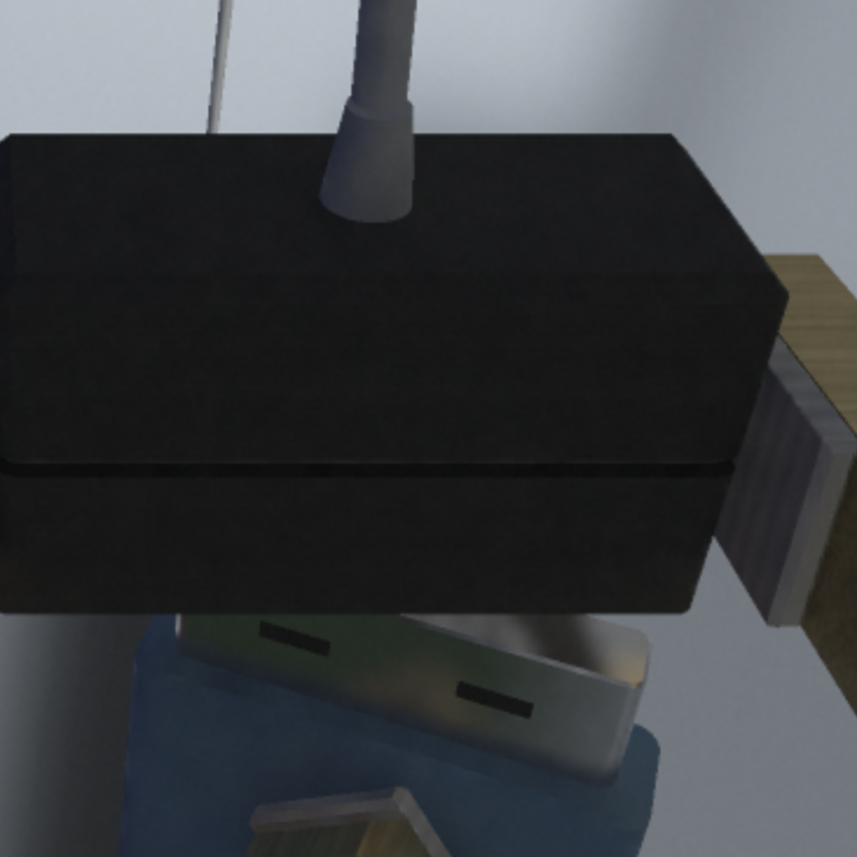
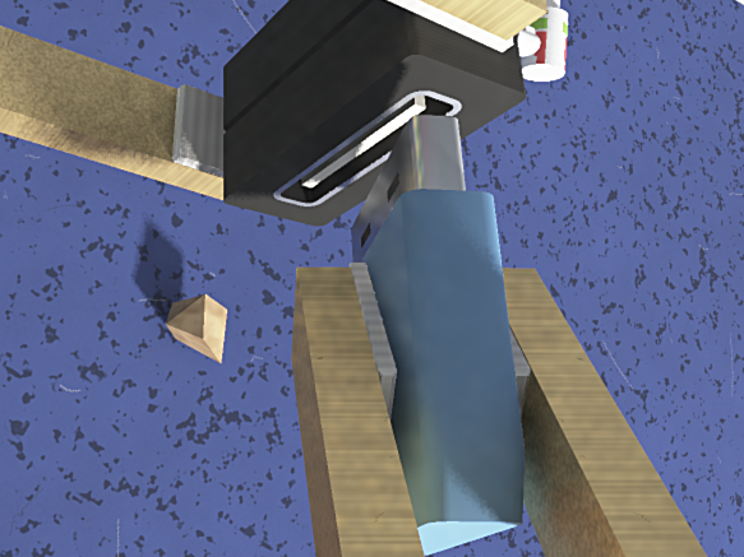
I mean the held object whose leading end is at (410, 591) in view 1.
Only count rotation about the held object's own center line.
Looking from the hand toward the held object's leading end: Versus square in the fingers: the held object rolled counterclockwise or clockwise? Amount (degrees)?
Clockwise, 4.4°
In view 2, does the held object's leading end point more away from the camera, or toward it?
Away
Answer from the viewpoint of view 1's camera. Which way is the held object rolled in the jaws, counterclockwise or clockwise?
Counterclockwise
